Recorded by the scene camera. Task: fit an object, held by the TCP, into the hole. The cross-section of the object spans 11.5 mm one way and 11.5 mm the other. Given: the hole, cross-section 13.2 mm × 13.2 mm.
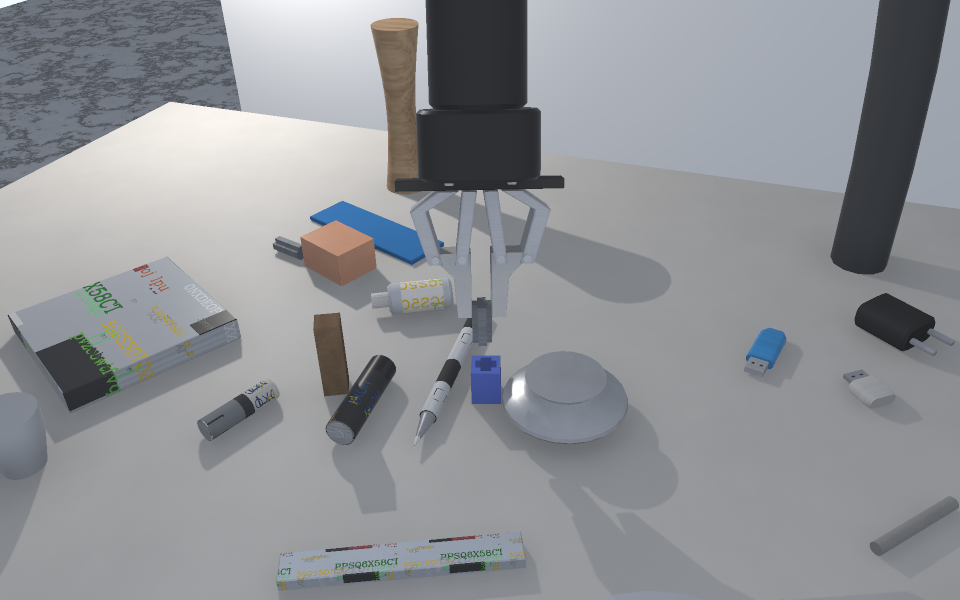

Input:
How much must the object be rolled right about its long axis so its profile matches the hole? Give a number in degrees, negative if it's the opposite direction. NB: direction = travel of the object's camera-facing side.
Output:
-3.4
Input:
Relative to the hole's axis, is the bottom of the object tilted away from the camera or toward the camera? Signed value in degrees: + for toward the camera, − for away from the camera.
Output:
0.0
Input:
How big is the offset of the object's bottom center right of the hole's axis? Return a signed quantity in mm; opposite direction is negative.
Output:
-2
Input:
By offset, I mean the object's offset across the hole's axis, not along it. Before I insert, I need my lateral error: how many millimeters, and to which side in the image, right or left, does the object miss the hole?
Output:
2 mm, left
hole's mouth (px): (485, 364)
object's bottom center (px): (482, 340)
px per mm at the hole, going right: 1.6
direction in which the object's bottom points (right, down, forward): [0.02, 0.83, 0.56]
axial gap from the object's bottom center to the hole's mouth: 18 mm
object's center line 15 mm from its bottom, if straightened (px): (481, 319)
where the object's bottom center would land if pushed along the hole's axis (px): (482, 364)
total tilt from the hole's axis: 0.0°
